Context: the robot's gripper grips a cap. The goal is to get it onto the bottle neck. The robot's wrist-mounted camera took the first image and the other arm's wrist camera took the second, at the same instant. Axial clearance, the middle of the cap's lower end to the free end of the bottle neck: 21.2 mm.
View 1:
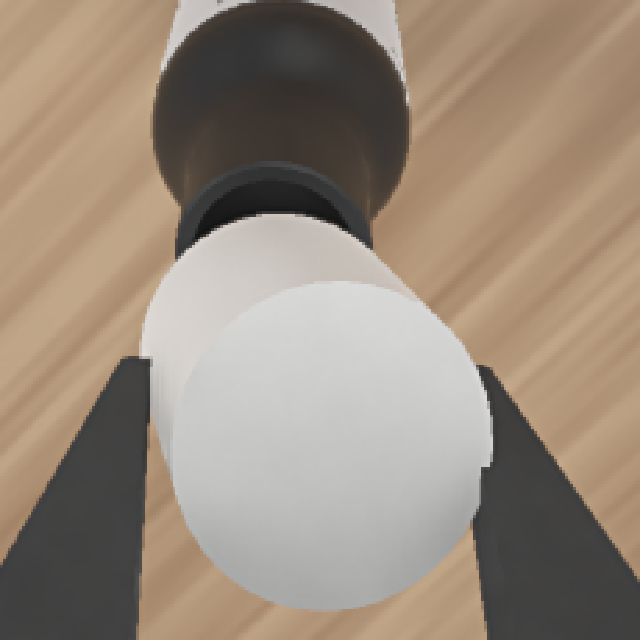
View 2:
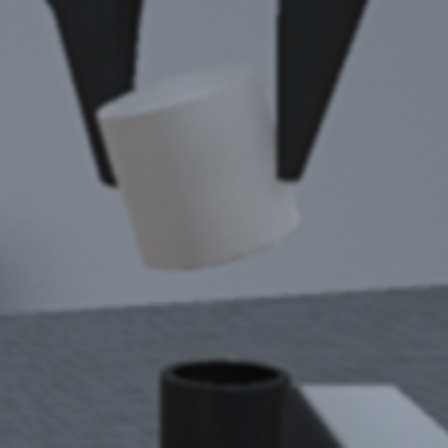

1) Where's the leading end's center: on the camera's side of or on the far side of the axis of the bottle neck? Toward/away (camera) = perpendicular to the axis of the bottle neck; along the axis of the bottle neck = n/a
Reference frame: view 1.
camera's side

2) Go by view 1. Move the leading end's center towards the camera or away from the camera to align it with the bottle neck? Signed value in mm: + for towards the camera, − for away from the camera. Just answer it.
-1.7

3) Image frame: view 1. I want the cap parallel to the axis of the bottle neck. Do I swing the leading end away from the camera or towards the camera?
towards

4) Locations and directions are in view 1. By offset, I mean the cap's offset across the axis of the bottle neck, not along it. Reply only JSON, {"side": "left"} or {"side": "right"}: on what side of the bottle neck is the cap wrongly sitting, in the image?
{"side": "right"}

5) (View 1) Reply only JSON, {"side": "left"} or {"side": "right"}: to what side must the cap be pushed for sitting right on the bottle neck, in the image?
{"side": "left"}
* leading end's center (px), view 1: (275, 350)
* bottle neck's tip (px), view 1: (273, 255)
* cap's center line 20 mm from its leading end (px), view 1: (321, 426)
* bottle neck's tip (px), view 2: (225, 373)
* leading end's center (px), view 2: (218, 240)
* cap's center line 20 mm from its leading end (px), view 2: (184, 116)
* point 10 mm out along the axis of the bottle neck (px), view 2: (226, 310)
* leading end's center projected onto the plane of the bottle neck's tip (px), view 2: (216, 374)
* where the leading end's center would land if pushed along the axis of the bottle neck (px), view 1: (281, 240)

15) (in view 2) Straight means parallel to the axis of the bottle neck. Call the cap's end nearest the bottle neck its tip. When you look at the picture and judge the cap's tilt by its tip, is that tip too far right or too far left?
The tip is too far right.

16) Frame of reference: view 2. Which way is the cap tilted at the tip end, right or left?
Right
